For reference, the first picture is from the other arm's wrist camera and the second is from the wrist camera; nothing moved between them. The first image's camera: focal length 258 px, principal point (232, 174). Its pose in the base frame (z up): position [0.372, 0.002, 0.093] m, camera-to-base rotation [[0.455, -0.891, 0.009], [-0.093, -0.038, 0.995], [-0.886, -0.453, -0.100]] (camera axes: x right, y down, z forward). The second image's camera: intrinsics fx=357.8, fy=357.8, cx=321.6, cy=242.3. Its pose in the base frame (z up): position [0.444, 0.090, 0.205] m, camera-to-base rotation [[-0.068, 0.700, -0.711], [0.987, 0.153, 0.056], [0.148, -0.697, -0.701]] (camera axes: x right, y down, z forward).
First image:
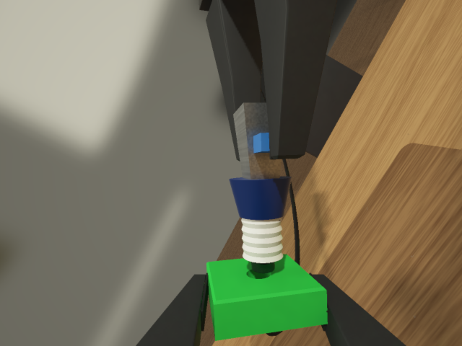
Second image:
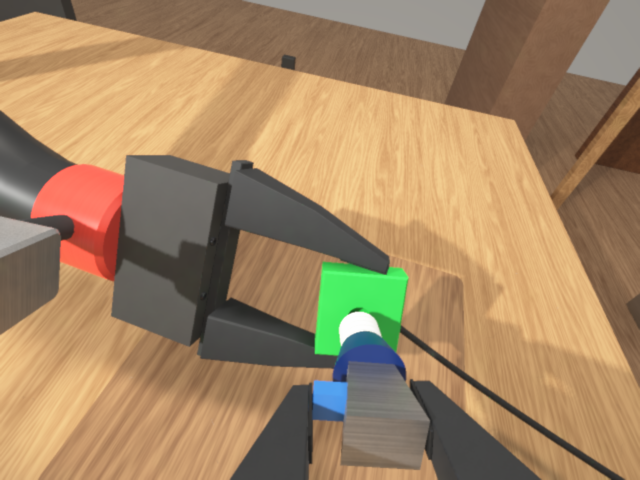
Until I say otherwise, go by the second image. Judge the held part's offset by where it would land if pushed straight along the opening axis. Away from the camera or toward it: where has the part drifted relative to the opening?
Away from it
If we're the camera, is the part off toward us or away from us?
away from us
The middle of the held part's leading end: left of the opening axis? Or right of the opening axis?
left
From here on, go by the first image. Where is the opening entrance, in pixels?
(258, 273)
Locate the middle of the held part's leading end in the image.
(263, 268)
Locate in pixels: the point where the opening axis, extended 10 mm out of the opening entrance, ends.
(257, 253)
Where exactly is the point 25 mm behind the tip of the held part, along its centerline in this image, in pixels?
(261, 218)
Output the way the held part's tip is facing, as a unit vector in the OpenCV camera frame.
[0.04, 1.00, 0.04]
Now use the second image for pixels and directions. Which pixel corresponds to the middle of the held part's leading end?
(357, 323)
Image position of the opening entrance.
(358, 317)
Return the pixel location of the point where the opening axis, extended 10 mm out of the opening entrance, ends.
(361, 327)
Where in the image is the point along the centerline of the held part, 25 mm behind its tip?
(363, 349)
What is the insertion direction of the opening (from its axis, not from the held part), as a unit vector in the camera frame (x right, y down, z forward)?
[-0.01, -0.27, 0.96]
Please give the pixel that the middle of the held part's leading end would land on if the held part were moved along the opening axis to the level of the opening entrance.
(356, 321)
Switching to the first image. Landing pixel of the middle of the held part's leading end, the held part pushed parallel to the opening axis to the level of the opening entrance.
(263, 273)
